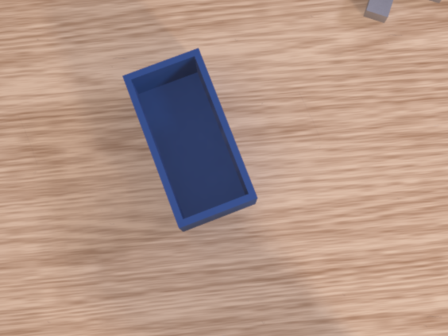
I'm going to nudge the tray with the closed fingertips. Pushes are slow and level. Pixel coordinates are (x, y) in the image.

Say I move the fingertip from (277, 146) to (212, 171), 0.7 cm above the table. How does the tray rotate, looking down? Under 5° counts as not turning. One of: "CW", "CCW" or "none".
CW
